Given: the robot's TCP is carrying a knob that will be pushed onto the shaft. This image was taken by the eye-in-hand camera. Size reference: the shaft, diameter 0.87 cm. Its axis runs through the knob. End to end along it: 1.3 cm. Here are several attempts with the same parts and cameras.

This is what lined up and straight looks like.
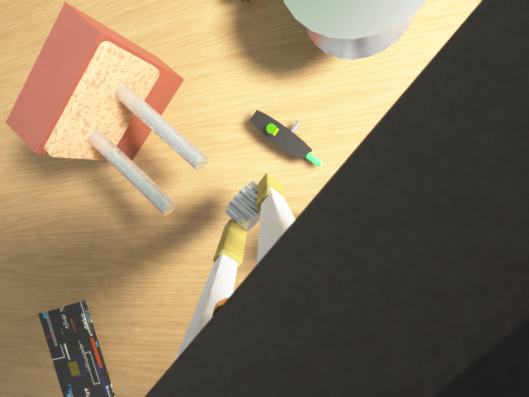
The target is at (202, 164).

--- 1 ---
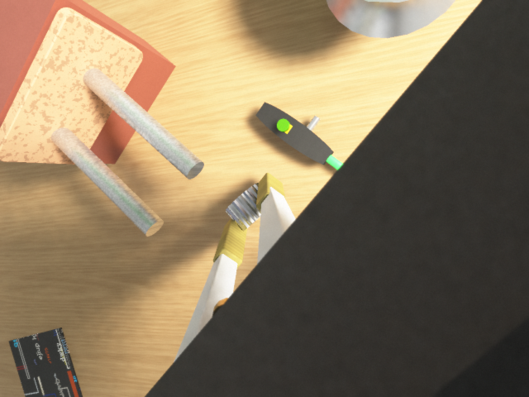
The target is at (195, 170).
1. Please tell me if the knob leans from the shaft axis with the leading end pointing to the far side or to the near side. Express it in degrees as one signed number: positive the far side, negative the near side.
-8
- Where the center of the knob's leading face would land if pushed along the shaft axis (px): (223, 180)
